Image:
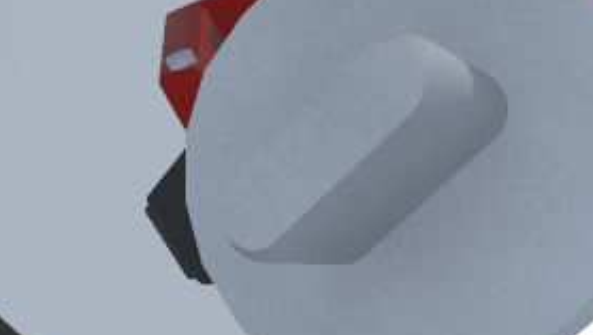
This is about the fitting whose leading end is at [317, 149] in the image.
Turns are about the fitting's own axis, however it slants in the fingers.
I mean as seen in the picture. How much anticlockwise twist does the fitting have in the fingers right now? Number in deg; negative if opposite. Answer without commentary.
27
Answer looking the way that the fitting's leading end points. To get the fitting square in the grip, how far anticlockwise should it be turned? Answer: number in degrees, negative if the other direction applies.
27
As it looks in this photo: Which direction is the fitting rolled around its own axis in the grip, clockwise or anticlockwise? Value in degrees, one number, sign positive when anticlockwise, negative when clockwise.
27
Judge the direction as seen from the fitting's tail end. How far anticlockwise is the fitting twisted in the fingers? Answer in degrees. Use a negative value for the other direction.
-27
